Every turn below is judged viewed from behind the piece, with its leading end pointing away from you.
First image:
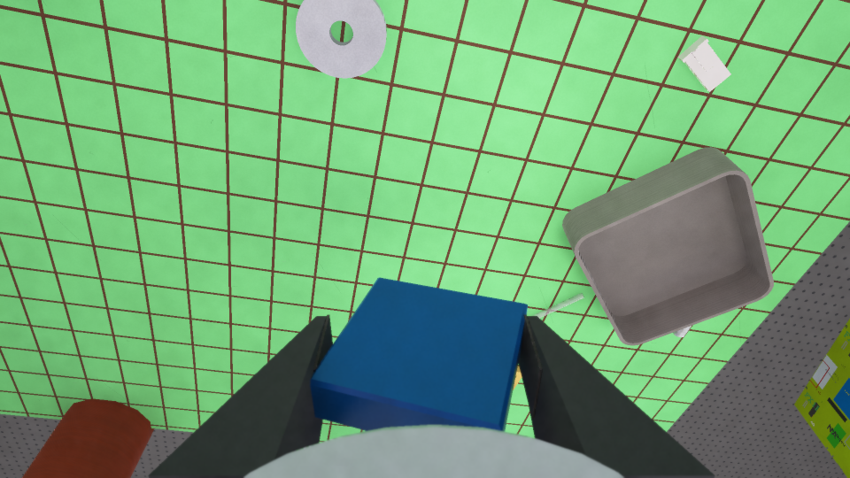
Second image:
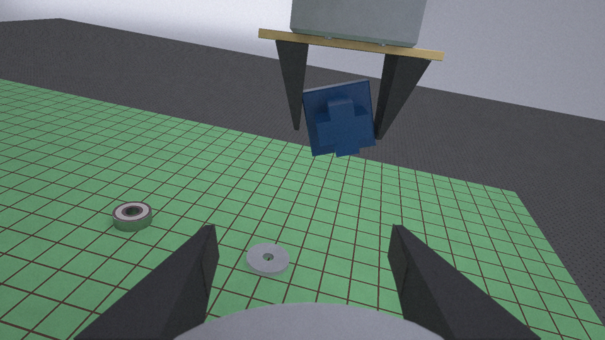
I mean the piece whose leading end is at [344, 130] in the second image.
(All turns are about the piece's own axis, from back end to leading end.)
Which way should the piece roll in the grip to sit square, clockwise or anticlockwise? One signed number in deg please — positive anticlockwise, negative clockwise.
17
